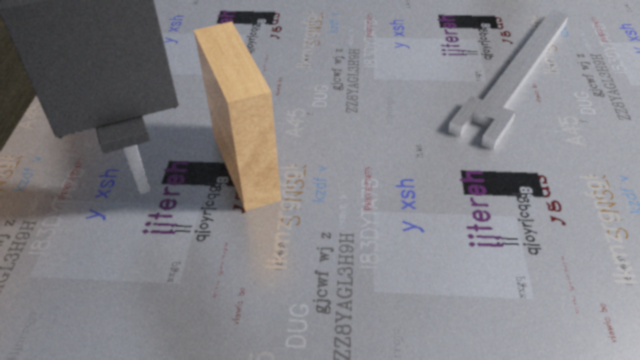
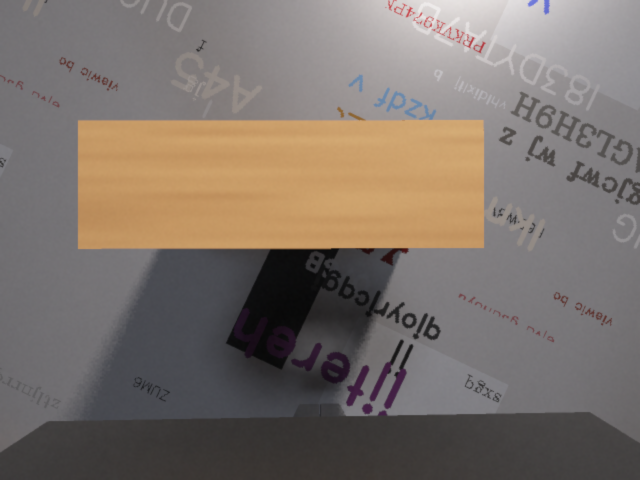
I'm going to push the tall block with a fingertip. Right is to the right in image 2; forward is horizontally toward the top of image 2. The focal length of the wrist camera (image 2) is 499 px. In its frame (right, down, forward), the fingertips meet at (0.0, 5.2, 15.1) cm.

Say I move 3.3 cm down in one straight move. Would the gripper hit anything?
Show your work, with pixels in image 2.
Path of the gripper's tip: (319, 412) to (319, 382)
Height above the table: 1.4 cm to -1.9 cm
After 1.4 cm, a finger hits the table at (320, 390).
Answer: Yes

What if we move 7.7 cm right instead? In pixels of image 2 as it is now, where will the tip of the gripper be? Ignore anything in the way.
(572, 412)
